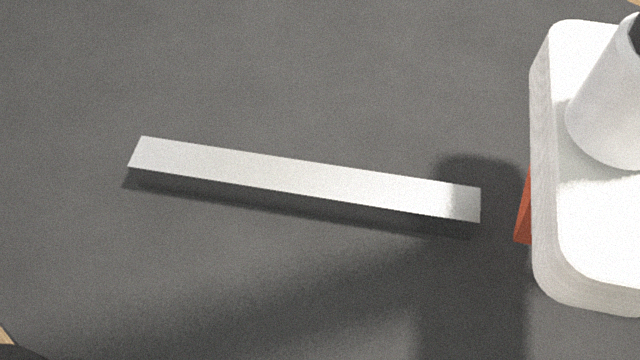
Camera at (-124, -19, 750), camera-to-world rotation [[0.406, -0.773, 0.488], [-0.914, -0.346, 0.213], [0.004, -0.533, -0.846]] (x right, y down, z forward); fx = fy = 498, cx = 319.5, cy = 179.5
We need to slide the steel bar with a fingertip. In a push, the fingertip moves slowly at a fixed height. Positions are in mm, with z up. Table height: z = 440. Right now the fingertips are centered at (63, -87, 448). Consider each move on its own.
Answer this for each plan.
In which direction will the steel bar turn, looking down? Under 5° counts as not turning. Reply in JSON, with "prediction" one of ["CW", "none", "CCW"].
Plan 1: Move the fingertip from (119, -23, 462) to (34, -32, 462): {"prediction": "CW"}
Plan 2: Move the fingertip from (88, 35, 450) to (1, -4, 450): {"prediction": "CW"}
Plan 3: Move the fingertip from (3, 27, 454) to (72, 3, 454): {"prediction": "CCW"}
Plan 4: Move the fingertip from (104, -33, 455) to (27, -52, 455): {"prediction": "CW"}
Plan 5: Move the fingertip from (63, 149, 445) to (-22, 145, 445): {"prediction": "CCW"}
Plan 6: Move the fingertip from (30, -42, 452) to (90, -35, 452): {"prediction": "CCW"}
